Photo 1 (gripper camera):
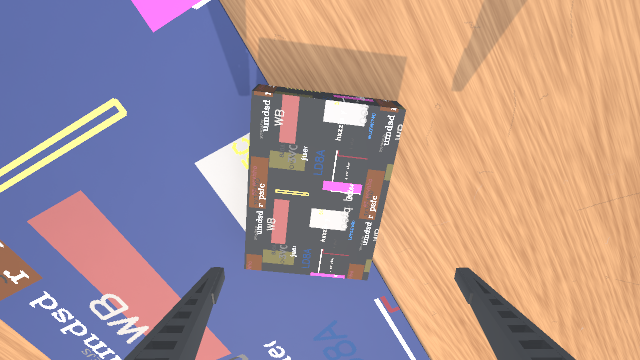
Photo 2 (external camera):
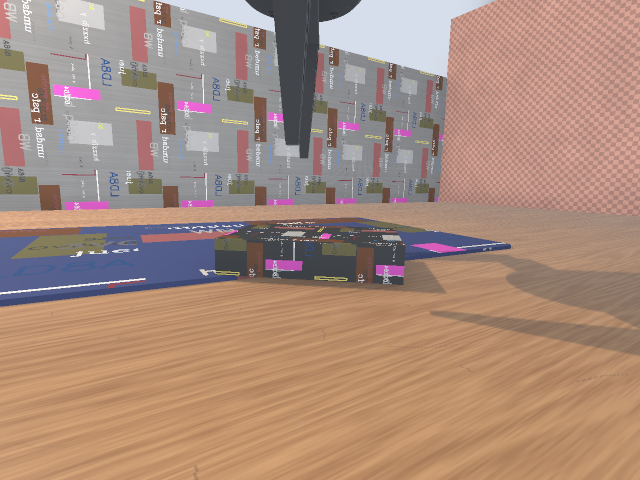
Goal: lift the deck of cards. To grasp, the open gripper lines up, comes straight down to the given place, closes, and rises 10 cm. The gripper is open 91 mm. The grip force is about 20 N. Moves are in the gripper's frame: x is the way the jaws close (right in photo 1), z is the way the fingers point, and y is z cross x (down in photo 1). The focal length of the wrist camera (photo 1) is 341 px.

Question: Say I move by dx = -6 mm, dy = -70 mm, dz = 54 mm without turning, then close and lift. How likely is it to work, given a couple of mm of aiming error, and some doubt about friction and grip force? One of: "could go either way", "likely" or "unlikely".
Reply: unlikely

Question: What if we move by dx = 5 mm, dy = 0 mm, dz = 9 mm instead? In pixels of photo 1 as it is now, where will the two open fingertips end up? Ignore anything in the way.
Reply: (242, 259) and (460, 259)

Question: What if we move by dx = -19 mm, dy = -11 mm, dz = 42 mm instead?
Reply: (204, 197) and (389, 198)

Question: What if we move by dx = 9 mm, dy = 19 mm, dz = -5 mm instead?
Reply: (247, 319) and (472, 319)
